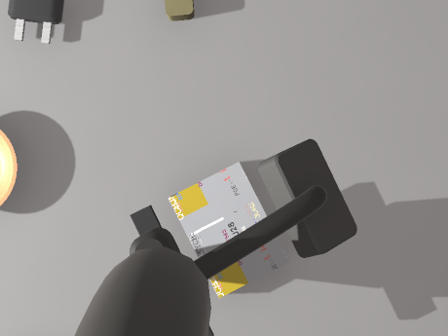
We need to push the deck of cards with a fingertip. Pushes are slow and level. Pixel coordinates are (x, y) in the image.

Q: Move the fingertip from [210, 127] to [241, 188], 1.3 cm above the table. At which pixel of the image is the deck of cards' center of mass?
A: [229, 228]

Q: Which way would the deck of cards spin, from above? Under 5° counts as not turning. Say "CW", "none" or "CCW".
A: CW
